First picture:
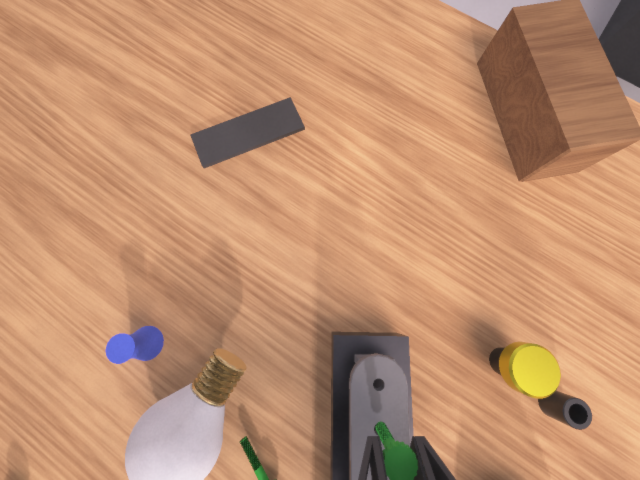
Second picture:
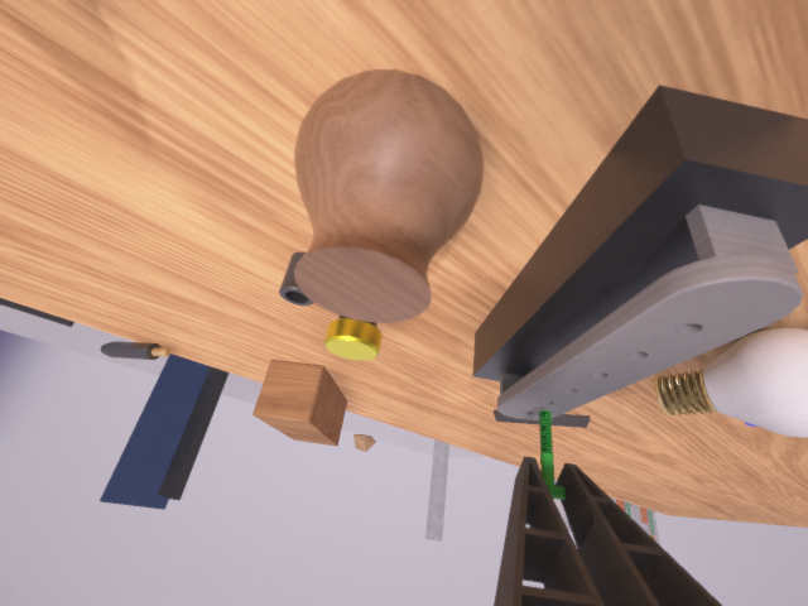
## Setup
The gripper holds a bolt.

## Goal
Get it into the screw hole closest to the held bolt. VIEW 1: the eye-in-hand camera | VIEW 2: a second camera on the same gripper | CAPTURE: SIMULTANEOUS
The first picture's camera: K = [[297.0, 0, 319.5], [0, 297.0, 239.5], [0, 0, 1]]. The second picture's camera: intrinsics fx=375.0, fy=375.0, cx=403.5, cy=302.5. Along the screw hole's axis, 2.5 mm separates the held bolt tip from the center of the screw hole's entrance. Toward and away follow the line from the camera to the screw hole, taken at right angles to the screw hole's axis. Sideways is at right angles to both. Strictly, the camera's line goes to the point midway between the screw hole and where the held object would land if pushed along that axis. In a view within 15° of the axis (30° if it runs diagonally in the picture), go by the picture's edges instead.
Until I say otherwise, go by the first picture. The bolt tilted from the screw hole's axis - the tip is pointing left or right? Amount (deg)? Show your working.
Tip at (380, 427)
20 mm back along its center line: (395, 454)
If it were straight, that would be at (394, 454)
The difference has a component of 0.3 px right
At about 3.48 px/mm, that's 0.3 / 3.48 = 0.1 mm
Its back end leans asin(0.1 / 20) = 0° that way
Answer: 0°

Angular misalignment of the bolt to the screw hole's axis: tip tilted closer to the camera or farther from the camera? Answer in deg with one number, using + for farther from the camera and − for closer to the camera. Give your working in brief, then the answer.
Tip at (380, 427)
20 mm back along its center line: (395, 454)
If it were straight, that would be at (394, 454)
The difference has a component of 1.0 px farther from the camera
At about 3.9 px/mm, that's 1.0 / 3.9 = 0.3 mm
Its back end leans asin(0.3 / 20) = 1° that way, so its tip points closer to the camera
Answer: -1

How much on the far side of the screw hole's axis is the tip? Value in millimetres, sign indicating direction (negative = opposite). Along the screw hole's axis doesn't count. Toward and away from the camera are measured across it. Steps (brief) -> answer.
The first picture: tip at (380, 427), screw hole at (380, 429)
The second picture: tip at (545, 411), screw hole at (546, 403)
Let g be the gap along the axis, d the offset away from the first picture's camera, and s the offset to the right in the first picture
s ≈ 0.6 mm
In the first picture it looks -0.4 mm out along the axis: 0.37 g + 0.93 d - 0.01 s = -0.4
In the second picture it looks 2.8 mm out along the axis: 0.96 g - 0.29 d + 0.01 s = 2.8
Solving: g = 2.5 mm, d = -1.4 mm
Answer: -1.4

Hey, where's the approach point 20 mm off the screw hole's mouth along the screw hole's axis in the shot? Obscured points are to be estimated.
(393, 456)

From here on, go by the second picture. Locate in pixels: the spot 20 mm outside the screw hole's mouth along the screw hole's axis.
(549, 467)

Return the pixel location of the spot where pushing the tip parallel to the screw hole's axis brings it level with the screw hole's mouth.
(544, 404)

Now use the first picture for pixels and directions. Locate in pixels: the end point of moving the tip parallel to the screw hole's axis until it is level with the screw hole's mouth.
(379, 424)

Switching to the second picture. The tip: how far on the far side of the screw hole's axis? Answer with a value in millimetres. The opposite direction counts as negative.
1.4

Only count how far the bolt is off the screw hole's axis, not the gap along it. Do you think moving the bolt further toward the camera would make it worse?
No
